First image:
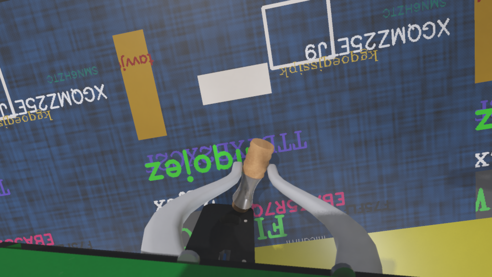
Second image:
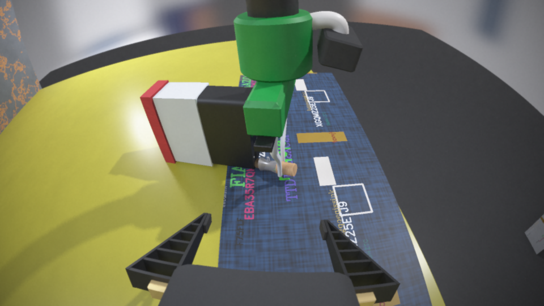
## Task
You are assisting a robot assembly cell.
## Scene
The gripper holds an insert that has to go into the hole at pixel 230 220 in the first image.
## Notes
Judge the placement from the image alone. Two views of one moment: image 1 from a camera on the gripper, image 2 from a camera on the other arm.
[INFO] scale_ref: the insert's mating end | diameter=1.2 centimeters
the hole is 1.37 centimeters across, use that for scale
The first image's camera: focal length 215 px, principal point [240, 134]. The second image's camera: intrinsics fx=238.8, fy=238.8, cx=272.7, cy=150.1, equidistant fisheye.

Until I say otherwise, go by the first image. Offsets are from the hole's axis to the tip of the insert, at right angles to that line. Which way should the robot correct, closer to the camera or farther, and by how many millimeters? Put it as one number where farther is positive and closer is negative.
-14 mm
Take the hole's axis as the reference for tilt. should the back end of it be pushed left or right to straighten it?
left
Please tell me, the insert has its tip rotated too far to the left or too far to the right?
Too far to the left.
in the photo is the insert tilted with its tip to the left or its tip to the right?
left
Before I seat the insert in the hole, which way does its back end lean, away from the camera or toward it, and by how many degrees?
Toward the camera, by 11 degrees.
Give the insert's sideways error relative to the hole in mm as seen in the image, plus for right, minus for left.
+6 mm
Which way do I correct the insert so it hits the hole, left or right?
left
